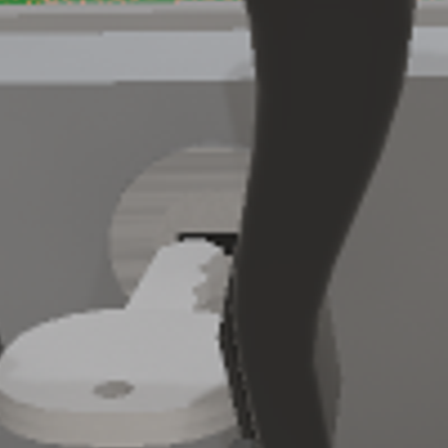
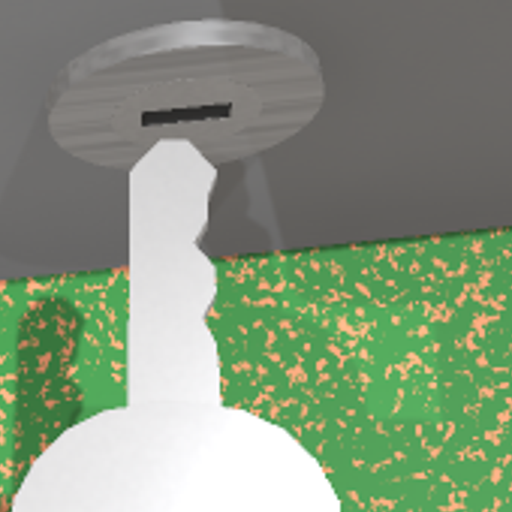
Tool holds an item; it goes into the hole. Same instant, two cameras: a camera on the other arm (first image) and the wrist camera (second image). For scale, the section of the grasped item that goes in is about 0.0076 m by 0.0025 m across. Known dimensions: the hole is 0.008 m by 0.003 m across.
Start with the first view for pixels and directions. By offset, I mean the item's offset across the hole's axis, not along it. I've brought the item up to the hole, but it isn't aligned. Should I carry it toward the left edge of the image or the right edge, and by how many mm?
The right edge, 1.5 mm

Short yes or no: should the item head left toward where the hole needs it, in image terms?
No

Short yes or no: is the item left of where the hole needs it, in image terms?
Yes

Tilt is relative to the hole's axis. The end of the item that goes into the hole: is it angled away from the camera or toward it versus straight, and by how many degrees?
Toward the camera, 2°

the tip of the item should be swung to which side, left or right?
left

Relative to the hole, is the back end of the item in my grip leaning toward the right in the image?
No
